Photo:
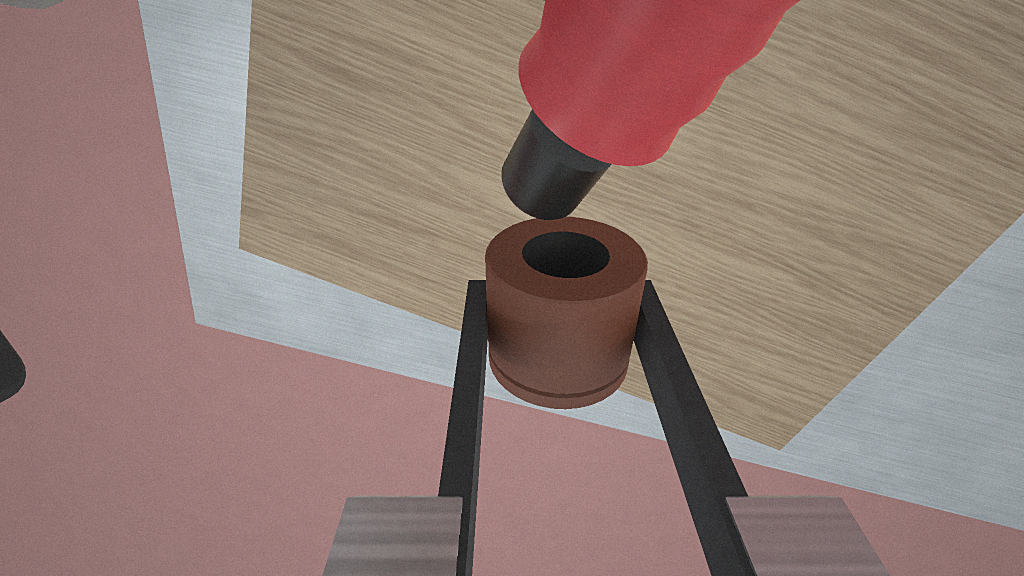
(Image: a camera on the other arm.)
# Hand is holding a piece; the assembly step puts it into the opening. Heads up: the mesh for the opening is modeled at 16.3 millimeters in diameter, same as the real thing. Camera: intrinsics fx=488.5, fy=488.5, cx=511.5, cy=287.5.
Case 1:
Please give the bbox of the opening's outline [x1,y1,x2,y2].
[522, 231, 609, 277]
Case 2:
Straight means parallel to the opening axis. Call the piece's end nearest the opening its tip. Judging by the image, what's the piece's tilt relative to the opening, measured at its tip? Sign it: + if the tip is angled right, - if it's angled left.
-22.6°
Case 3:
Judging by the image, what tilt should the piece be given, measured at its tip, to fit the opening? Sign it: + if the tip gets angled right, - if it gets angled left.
22.6°
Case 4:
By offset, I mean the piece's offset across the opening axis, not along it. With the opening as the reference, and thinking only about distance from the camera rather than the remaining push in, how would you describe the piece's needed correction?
Further from the camera
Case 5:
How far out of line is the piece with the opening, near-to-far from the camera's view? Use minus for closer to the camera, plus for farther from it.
-1 mm
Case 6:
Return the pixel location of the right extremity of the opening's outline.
(609, 255)
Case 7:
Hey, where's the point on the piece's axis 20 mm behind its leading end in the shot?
(597, 98)
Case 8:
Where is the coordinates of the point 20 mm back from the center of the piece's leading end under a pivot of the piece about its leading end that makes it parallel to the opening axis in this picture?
(544, 58)
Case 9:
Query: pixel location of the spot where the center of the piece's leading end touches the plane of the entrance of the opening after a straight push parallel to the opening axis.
(537, 253)
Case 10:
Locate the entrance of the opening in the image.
(565, 253)
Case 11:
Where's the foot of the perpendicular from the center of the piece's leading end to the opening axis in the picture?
(570, 185)
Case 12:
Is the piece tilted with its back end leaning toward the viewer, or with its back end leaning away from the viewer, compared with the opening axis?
toward
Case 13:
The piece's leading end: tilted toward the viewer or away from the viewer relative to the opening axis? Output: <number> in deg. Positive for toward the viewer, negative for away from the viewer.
-25.4
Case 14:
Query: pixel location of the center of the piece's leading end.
(539, 186)
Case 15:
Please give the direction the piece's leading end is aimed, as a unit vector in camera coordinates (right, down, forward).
[-0.35, 0.42, 0.84]
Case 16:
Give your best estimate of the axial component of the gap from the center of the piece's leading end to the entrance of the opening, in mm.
13 mm
